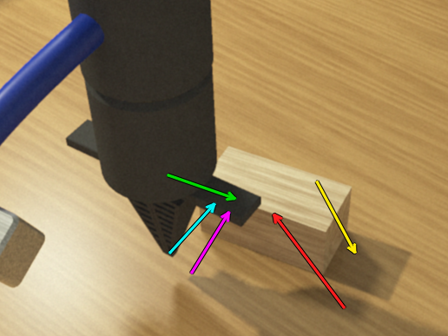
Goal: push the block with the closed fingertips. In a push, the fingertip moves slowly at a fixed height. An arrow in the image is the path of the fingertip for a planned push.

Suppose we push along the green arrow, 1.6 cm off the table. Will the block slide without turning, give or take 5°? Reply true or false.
true
